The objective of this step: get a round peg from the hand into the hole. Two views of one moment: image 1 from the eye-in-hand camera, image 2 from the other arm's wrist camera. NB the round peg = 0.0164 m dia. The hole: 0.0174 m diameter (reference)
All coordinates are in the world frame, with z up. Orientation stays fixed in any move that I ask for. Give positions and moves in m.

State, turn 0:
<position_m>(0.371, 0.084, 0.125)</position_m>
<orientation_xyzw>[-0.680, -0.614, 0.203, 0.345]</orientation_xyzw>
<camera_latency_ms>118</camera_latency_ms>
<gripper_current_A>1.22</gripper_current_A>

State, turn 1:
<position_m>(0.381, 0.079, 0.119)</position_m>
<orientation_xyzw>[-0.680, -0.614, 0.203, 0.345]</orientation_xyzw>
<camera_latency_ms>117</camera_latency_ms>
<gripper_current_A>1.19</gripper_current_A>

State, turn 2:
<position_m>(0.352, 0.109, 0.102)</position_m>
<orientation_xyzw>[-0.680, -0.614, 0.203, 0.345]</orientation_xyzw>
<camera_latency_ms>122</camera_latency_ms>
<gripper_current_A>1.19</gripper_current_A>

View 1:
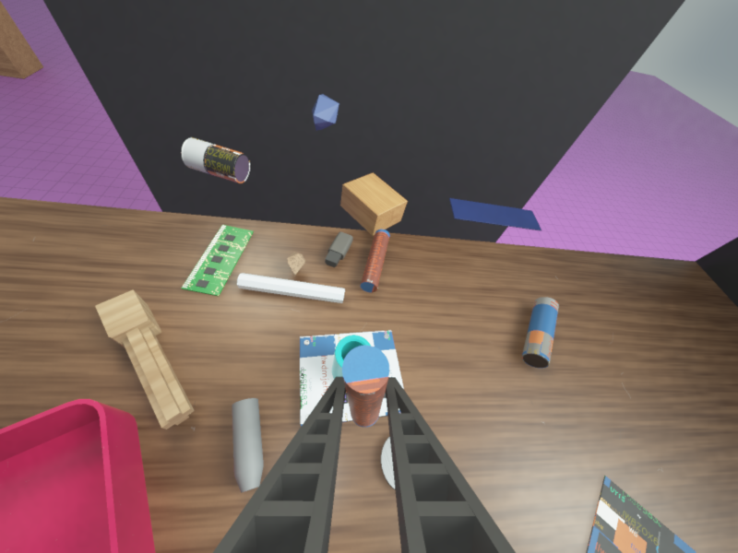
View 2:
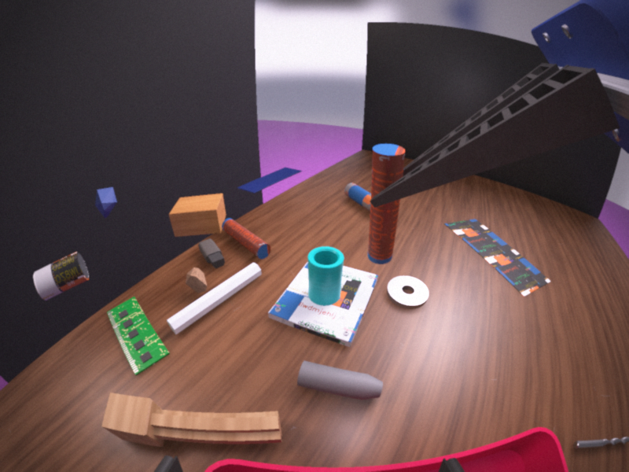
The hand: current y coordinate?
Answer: 0.109 m
